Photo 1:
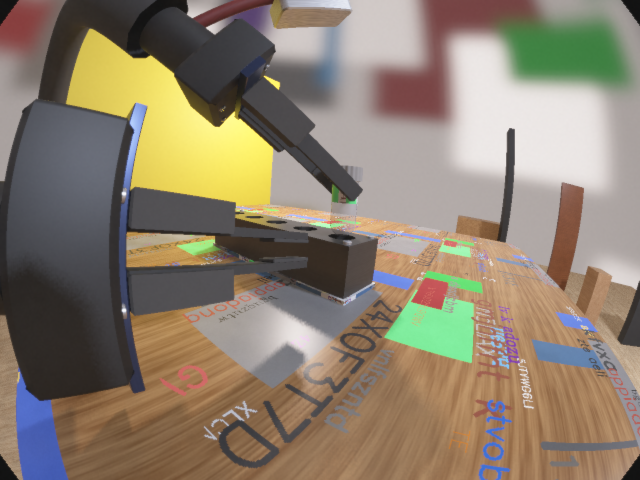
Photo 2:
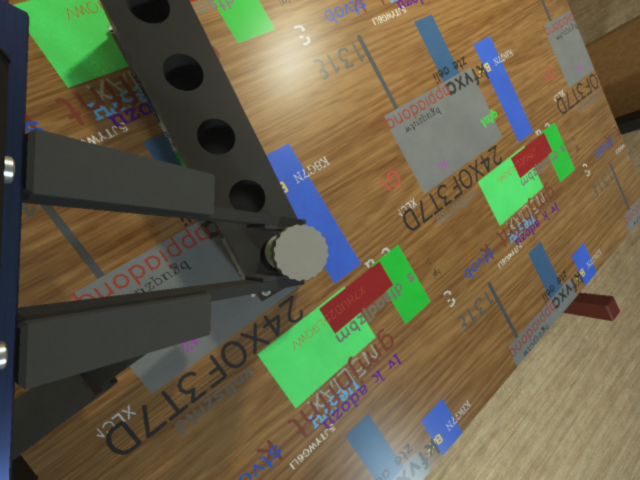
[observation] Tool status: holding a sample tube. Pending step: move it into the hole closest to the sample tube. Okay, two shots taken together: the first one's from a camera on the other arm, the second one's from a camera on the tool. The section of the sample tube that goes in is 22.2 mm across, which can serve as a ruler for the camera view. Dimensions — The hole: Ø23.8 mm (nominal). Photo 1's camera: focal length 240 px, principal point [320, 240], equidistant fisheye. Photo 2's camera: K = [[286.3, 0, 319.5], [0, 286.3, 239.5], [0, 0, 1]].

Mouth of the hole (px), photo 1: [341, 236]
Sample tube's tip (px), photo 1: [341, 235]
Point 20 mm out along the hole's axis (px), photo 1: [343, 213]
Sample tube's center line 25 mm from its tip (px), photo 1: [344, 207]
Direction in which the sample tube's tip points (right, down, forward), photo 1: [-0.06, 0.97, 0.24]
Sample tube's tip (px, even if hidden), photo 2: [279, 251]
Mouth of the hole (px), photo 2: [277, 254]
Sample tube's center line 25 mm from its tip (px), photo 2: [286, 251]
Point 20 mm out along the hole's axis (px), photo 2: [283, 255]
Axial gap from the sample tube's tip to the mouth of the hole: 0.02 cm
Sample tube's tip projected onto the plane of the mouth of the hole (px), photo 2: [278, 251]
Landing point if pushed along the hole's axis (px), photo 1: [341, 236]

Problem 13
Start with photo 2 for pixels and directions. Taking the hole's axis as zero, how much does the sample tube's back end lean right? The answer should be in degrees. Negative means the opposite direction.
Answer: -1

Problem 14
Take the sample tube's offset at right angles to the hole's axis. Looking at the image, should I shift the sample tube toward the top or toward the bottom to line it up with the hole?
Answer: Shift it toward the bottom of the image.

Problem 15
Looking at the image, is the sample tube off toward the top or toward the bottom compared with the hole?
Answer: It's off toward the top of the image.

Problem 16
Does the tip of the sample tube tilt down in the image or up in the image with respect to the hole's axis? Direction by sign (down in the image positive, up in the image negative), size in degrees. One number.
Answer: -1

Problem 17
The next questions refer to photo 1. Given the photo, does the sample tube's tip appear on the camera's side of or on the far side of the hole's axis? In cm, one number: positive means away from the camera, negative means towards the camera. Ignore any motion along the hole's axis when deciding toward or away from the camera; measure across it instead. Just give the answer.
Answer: +0.26

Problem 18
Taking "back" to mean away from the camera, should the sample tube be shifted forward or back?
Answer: forward
